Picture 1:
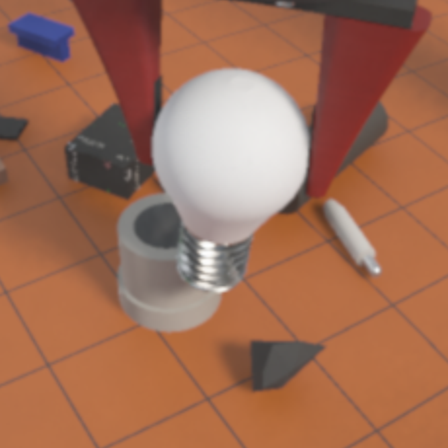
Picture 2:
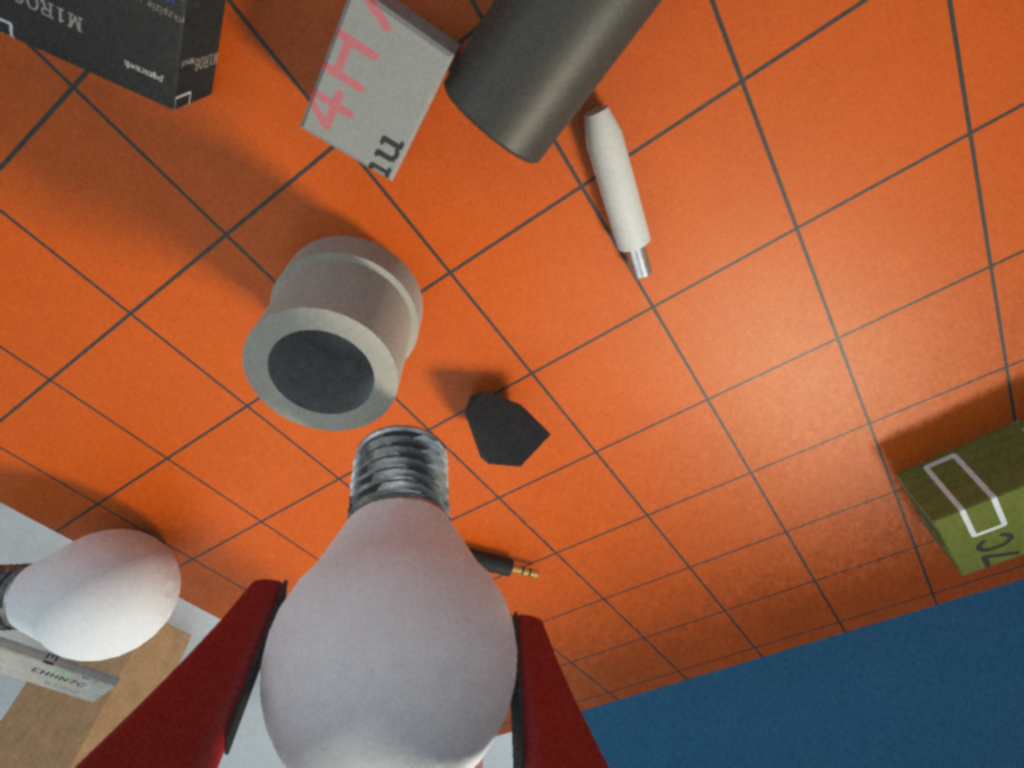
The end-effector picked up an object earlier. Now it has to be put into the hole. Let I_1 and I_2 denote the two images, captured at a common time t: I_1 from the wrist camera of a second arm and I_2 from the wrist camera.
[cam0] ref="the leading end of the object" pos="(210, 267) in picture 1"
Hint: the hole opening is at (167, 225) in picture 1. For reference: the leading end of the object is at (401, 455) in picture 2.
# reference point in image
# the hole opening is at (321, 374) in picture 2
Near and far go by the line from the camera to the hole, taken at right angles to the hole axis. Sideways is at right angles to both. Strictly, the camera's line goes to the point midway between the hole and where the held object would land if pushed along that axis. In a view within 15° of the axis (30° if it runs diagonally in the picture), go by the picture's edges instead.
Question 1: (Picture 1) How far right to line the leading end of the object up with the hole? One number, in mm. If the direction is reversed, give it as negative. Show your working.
Leading end at (210, 267), hole at (167, 225)
Gap along the axis ≈ 3.5 mm
Pushed straight in, it lands at (210, 274)
Its miss has a component of 42.0 px right
Scale that way ≈ 2.65 px/mm
Offset = 42.0 / 2.65 = 15.8 mm
=> -15.8
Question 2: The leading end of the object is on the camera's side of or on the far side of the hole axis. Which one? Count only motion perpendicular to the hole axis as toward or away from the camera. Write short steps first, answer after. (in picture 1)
Picture 1: leading end at (210, 267), hole at (167, 225)
Picture 2: leading end at (401, 455), hole at (321, 374)
Let g be the gap along the axis, d the offset away from picture 1's camera, and s the offset to the right in picture 1
s ≈ 15.9 mm
In picture 1 it looks -16.0 mm out along the axis: 0.74 g + 0.67 d - 0.02 s = -16.0
In picture 2 it looks 12.8 mm out along the axis: 0.64 g - 0.64 d - 0.43 s = 12.8
Solving: g = 3.5 mm, d = -27.2 mm
=> camera's side
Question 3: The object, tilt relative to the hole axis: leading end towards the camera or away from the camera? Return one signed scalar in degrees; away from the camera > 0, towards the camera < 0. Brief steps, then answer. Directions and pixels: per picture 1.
Leading end at (210, 267)
50 mm back along its center line: (228, 162)
If it were straight, that would be at (211, 158)
The difference has a component of 4.1 px towards the camera
At about 1.9 px/mm, that's 4.1 / 1.9 = 2.2 mm
Its back end leans asin(2.2 / 50) = 3° that way, so its leading end points away from the camera
=> 3
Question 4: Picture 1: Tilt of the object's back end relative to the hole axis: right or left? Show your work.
Leading end at (210, 267)
50 mm back along its center line: (228, 162)
If it were straight, that would be at (211, 158)
The difference has a component of 17.2 px right
At about 3.11 px/mm, that's 17.2 / 3.11 = 5.5 mm
Its back end leans asin(5.5 / 50) = 6° that way, so its leading end points left
=> right
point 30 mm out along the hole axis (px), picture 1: (165, 164)
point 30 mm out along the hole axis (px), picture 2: (285, 456)
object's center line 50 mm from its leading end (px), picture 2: (395, 627)
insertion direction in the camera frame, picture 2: [-0.02, -0.60, 0.80]
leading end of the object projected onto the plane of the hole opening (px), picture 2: (403, 447)
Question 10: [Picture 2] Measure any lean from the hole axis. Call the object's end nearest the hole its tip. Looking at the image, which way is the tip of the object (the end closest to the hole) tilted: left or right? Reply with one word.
left
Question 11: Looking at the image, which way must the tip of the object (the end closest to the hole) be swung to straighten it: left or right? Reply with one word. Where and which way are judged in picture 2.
right
